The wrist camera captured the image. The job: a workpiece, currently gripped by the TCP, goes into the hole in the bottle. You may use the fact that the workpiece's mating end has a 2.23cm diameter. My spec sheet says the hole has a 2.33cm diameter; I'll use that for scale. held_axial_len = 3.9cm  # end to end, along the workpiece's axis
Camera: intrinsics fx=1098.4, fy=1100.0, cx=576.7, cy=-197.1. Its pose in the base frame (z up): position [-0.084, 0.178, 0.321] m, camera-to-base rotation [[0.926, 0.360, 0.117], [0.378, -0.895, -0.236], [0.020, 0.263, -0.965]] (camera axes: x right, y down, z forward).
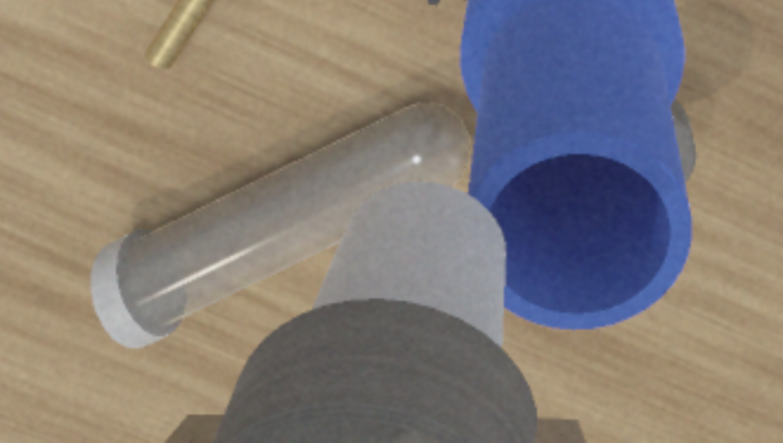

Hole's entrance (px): (578, 235)
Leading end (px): (424, 250)
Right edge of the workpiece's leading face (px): (505, 257)
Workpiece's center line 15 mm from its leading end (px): (403, 344)
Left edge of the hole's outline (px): (485, 230)
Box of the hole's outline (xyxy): [485, 153, 670, 313]
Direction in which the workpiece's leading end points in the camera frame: [0.02, -0.31, 0.95]
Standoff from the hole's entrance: 1.8 mm
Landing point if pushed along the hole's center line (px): (426, 241)
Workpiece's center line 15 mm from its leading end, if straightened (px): (409, 339)
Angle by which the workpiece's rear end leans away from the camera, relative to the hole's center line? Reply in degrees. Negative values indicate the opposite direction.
3
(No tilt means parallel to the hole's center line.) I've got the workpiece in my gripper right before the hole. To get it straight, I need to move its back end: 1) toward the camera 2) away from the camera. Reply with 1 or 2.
1
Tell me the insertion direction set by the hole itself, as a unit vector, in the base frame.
[0.00, 0.00, -1.00]
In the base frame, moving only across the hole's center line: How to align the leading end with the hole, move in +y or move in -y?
+y
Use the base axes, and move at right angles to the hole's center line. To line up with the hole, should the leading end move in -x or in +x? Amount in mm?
17.4 mm +x
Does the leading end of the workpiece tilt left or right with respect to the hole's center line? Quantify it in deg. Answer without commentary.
2° right
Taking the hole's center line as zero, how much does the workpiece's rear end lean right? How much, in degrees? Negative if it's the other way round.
-2
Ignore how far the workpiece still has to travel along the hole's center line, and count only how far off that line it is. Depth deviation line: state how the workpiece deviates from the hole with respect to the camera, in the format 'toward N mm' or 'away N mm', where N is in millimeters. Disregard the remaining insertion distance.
away 2.1 mm
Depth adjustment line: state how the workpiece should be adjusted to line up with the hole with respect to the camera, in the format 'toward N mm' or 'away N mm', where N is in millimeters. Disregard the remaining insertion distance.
toward 2.1 mm
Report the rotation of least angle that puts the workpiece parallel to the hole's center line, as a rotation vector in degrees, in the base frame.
[-3, 1, 0]
